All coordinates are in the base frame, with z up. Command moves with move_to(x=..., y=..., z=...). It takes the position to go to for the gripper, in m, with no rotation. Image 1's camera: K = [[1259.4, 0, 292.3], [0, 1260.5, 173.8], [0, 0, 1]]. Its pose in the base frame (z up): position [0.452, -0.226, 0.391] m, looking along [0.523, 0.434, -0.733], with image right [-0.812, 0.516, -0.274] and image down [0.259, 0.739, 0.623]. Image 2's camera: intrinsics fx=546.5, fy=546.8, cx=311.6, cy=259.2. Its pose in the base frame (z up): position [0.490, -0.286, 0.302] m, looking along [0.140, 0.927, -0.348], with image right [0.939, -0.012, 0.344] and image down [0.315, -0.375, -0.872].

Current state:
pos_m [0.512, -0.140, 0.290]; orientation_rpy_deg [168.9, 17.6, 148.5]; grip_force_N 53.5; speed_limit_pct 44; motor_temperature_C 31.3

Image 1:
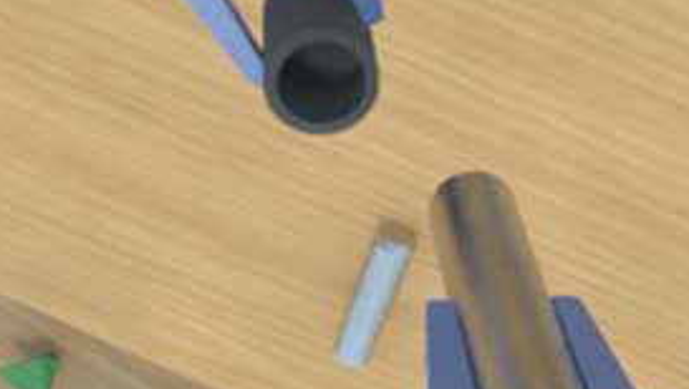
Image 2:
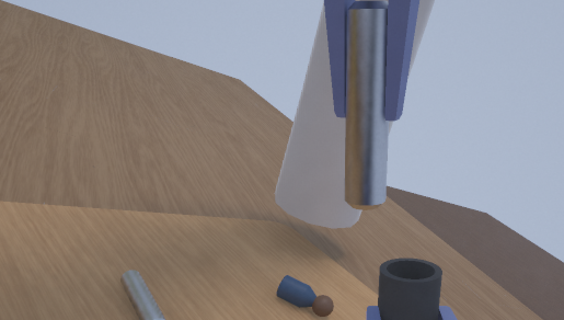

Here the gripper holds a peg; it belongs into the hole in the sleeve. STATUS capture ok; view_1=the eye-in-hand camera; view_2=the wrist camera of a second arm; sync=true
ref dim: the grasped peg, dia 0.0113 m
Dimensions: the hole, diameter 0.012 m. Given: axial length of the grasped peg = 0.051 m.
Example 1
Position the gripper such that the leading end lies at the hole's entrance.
move_to(x=0.525, y=-0.160, z=0.283)
